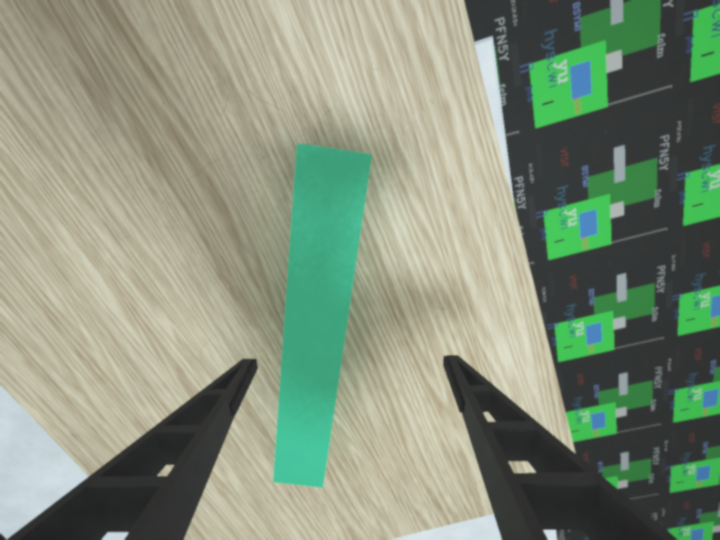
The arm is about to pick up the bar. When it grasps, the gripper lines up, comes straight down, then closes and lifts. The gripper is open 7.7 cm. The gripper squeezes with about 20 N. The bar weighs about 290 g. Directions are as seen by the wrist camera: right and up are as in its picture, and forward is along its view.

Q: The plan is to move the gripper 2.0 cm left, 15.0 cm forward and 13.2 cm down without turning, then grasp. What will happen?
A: A finger catches its edge, and pushes it aside.

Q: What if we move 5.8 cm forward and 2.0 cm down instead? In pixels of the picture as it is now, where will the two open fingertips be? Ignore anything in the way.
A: (287, 368) and (418, 366)

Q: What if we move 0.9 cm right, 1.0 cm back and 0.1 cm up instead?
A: (273, 367) and (473, 364)
